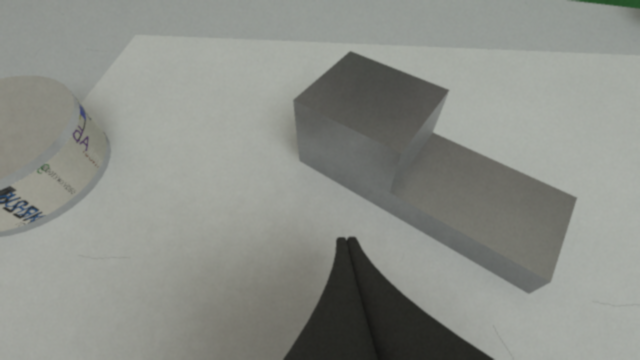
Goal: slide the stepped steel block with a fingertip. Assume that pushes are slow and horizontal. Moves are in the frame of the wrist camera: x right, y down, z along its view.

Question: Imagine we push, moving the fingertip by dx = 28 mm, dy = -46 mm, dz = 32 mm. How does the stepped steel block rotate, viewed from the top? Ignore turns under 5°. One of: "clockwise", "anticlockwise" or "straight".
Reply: straight

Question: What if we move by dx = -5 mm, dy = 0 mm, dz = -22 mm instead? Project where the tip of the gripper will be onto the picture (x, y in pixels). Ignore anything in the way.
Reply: (336, 266)

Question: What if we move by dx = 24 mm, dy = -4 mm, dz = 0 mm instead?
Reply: (410, 241)

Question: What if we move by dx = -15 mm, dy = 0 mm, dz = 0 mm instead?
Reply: (305, 250)

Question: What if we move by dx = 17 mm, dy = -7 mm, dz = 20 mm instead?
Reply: (382, 224)

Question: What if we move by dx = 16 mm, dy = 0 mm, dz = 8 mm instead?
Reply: (385, 246)

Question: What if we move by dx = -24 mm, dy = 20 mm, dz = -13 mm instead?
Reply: (275, 322)

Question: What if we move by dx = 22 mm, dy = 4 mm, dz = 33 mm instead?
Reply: (386, 244)
